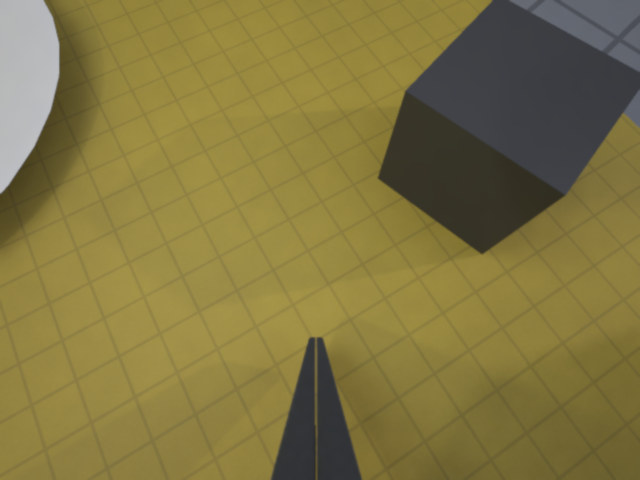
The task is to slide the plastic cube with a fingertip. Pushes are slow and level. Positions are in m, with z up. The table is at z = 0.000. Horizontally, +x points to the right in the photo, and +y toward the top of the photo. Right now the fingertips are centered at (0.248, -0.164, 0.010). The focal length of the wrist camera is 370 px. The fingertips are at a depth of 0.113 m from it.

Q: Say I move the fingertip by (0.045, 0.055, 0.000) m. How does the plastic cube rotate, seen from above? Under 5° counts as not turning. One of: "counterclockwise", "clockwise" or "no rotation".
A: no rotation

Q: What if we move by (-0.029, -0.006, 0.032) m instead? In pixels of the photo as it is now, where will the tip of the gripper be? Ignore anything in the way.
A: (185, 369)

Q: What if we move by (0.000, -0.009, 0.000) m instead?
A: (315, 379)

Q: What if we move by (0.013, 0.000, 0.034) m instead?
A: (376, 340)
